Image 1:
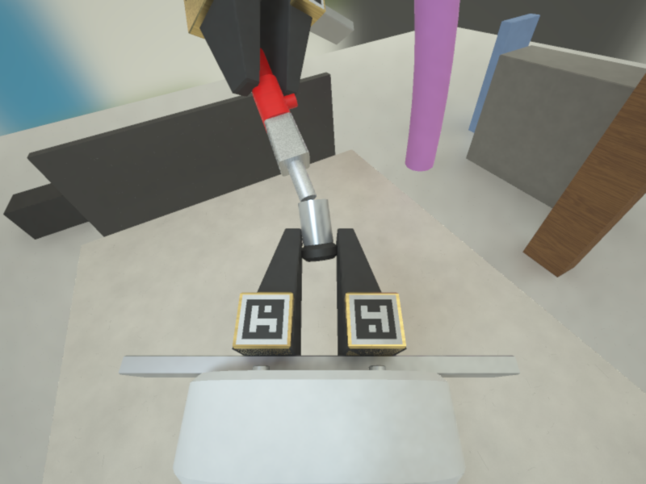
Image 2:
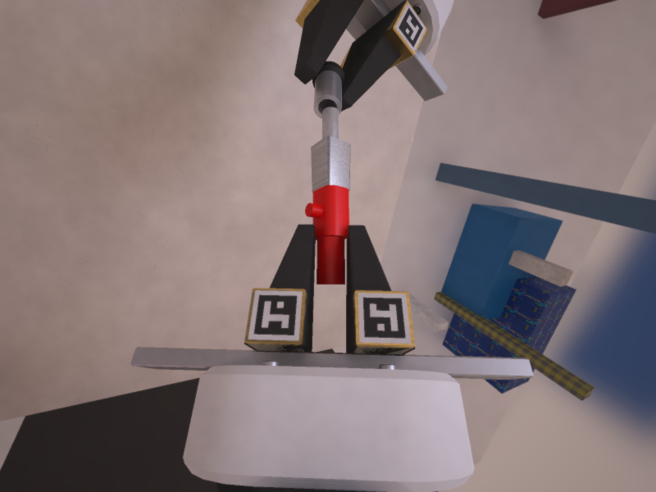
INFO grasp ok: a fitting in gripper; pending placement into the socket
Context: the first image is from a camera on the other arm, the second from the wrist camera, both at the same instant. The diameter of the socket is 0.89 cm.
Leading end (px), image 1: (308, 199)
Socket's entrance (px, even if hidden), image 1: (312, 201)
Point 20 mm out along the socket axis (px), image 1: (307, 156)
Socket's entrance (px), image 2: (327, 107)
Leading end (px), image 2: (330, 111)
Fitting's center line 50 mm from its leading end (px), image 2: (330, 213)
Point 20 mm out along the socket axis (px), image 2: (326, 137)
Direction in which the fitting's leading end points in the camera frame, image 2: [0.00, -0.99, 0.15]
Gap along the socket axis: 1.4 mm
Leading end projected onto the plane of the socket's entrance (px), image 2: (330, 109)
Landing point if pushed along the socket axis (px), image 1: (309, 202)
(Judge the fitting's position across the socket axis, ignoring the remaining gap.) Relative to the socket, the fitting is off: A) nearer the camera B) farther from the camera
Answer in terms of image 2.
B
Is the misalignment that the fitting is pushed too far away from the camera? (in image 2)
Yes
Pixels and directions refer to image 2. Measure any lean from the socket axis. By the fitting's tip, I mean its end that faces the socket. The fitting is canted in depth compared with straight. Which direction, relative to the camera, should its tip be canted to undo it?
Away from the camera
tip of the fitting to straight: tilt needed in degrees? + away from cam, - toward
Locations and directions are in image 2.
+19°
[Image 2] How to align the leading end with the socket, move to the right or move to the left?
Left
